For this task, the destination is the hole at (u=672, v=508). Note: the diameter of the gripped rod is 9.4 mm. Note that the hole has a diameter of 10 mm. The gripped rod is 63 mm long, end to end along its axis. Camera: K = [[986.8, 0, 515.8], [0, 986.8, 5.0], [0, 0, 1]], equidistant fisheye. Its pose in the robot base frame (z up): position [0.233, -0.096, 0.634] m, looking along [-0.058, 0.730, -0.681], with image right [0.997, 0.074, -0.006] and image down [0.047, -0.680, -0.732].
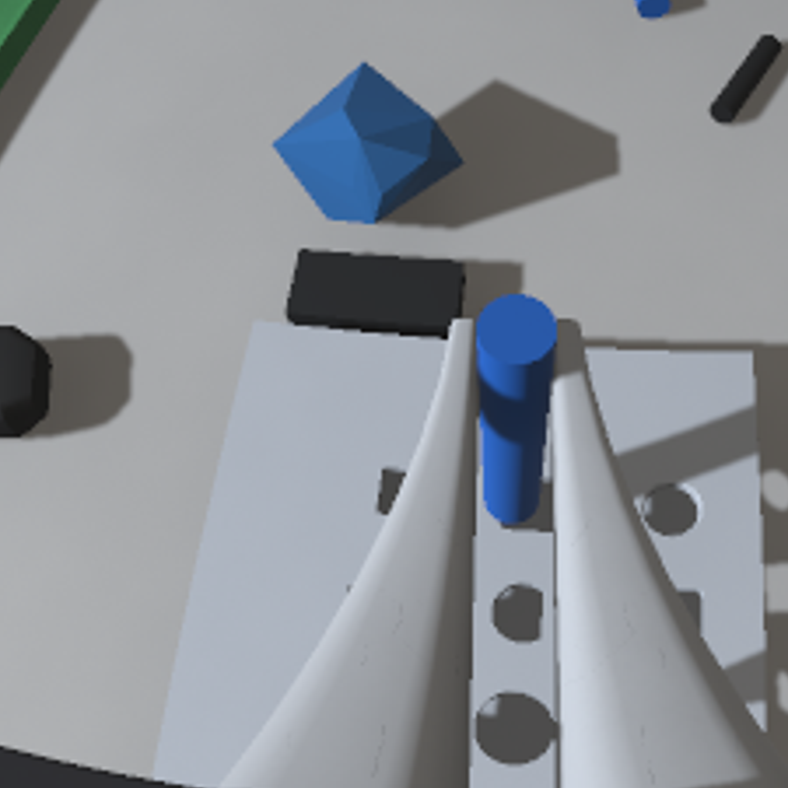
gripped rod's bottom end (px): (511, 498)
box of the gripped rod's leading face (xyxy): [484, 473, 539, 524]
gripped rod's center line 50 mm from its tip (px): (515, 375)
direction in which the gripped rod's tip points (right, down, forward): [-0.01, 0.73, 0.68]
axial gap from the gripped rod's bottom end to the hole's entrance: 8.1 mm
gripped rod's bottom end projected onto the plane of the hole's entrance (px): (512, 512)
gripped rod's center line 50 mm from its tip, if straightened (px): (508, 376)
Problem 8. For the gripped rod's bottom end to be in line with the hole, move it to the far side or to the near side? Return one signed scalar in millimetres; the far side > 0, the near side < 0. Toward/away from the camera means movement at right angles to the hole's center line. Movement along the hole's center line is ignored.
6.3
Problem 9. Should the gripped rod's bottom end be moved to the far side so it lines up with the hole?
yes
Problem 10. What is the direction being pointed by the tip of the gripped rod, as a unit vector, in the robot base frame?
[-0.02, 0.00, -1.00]
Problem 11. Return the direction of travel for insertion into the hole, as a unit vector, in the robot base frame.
[0.00, 0.00, -1.00]
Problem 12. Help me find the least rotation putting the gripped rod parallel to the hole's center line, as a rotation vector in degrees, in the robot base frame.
[0, -1, 0]
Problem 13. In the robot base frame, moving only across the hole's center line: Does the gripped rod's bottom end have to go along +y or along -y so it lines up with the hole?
+y
